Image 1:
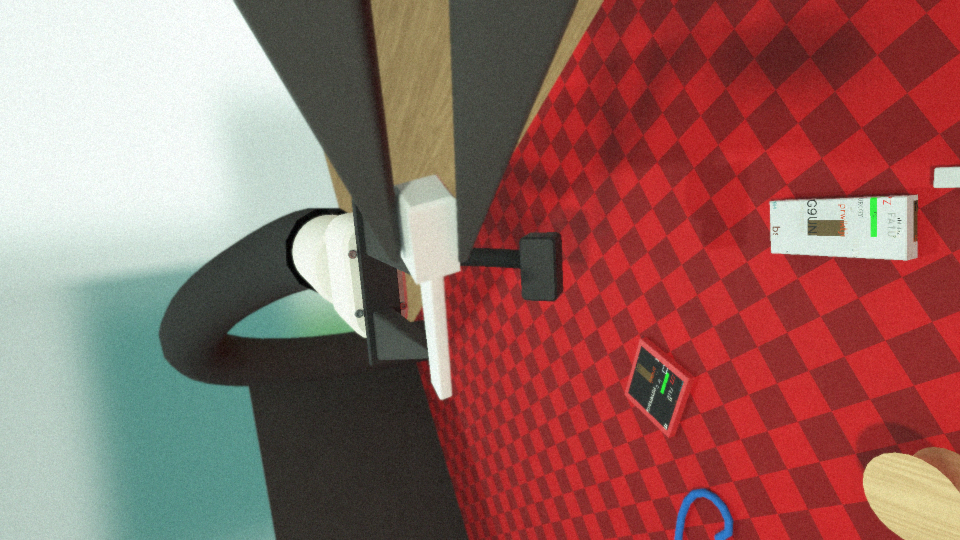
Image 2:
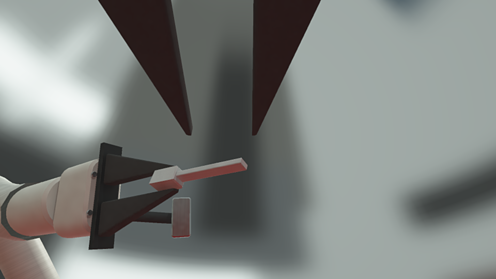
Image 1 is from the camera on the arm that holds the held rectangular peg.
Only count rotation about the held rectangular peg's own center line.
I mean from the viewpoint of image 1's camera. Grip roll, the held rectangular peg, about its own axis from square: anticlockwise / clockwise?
Anticlockwise
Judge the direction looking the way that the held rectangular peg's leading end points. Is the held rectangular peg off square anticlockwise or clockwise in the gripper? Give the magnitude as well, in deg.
Anticlockwise, 25°
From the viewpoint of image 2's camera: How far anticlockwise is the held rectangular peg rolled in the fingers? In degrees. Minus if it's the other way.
-25
